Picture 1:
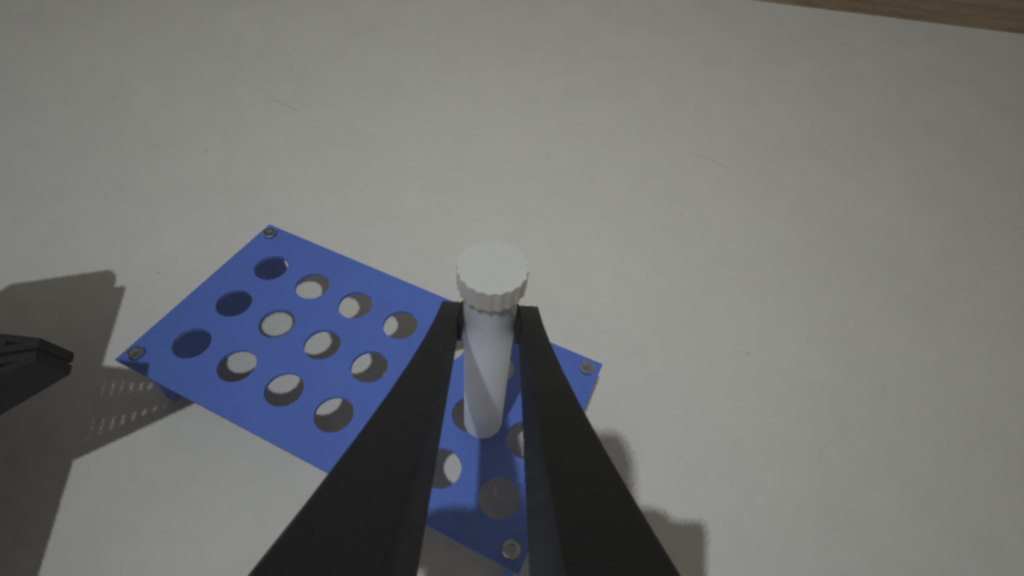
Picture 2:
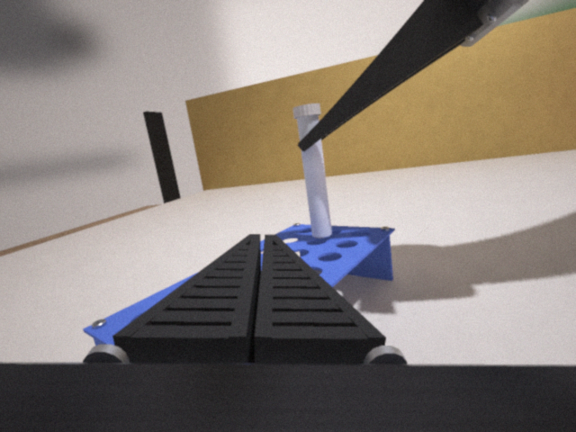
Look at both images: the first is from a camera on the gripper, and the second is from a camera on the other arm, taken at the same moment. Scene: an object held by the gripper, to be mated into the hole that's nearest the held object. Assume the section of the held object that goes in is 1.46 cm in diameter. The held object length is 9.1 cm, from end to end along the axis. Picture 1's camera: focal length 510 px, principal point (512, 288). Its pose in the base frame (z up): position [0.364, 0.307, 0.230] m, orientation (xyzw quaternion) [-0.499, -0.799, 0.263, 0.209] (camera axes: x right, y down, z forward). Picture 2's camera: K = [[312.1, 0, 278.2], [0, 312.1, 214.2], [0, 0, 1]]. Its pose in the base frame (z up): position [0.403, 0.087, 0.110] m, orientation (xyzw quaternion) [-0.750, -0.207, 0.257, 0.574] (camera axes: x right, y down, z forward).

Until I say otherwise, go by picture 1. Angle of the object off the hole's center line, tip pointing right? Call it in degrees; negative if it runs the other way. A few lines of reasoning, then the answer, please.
Tip at (482, 421)
50 mm back along its center line: (487, 353)
If it were straight, that would be at (487, 353)
The difference has a component of 0.0 px right
At about 3.21 px/mm, that's 0.0 / 3.21 = 0.0 mm
Its tail end leans asin(0.0 / 50) = 0° that way
Answer: 0

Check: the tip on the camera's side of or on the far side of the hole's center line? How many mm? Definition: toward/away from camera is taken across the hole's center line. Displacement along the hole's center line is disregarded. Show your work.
Picture 1: tip at (482, 421), hole at (470, 414)
Picture 2: tip at (322, 235), hole at (316, 241)
Let g be the gap along the axis, d the offset away from picture 1's camera, and s the offset to the right in picture 1
s ≈ 4.8 mm
In picture 1 it looks -2.7 mm out along the axis: 0.42 g + 0.91 d - 0.02 s = -2.7
In picture 2 it looks 4.0 mm out along the axis: 0.95 g + 0.04 d + 0.3 s = 4.0
Solving: g = 2.9 mm, d = -4.2 mm
Answer: 4.2 mm to the camera's side

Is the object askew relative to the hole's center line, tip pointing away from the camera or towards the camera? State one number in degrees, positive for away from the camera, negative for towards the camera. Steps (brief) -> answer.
If it were straight, the object would be seen about 24° from end-on
It's seen about 24° from end-on
Its tail end leans 24 - 24 = 0°
Answer: 0

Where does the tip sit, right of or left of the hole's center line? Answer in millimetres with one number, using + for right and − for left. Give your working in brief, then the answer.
Tip at (482, 421), hole at (470, 414)
Gap along the axis ≈ 2.8 mm
Pushed straight in, it lands at (482, 424)
Its miss has a component of 12.2 px right
Scale that way ≈ 2.54 px/mm
Offset = 12.2 / 2.54 = 4.8 mm
Answer: 4.8

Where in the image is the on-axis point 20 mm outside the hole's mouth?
(471, 390)

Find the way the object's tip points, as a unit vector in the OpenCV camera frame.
[-0.07, 0.63, 0.77]

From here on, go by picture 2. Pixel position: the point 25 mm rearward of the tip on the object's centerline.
(318, 202)

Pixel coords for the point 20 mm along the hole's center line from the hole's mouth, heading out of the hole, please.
(312, 214)

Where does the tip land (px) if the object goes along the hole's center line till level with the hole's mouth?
(322, 239)
